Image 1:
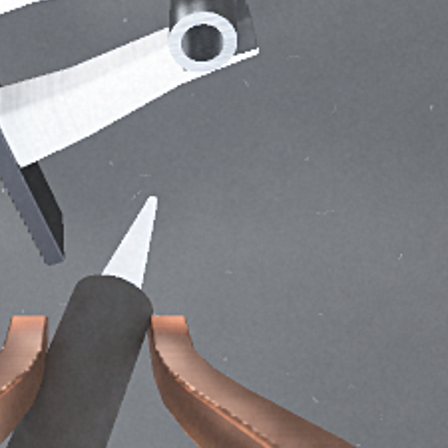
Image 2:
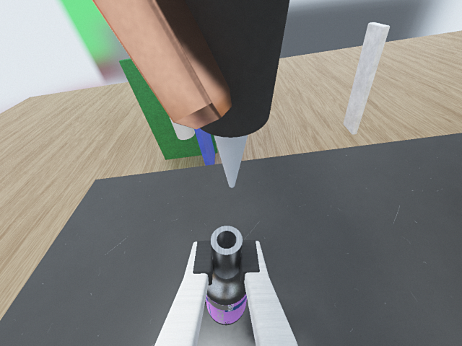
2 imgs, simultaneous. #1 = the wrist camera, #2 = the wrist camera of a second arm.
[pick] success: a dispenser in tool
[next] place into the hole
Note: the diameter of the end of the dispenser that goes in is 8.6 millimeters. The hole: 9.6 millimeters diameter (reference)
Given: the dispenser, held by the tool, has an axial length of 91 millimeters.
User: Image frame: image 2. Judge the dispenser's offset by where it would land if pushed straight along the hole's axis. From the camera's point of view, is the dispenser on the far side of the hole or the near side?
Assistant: The near side
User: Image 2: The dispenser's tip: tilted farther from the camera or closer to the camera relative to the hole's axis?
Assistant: Farther
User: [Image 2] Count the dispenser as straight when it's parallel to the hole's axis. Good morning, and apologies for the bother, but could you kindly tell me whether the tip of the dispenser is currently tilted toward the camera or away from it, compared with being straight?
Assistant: Away
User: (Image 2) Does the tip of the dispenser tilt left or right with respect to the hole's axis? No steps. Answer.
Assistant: Right
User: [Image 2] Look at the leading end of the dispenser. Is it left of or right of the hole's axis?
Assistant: Right
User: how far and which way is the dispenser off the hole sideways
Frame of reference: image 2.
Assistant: 2 mm right
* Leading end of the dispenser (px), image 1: (153, 199)
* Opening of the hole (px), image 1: (202, 43)
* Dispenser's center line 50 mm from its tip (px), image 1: (71, 409)
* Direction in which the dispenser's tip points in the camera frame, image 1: [0.30, -0.77, 0.56]
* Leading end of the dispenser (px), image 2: (231, 185)
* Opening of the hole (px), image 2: (226, 239)
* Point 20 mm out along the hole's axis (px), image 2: (226, 213)
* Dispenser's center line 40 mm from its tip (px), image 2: (229, 28)
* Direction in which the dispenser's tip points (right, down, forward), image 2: [-0.01, 0.59, 0.81]
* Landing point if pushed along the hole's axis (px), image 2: (229, 259)
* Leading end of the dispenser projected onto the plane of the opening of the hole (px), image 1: (161, 58)
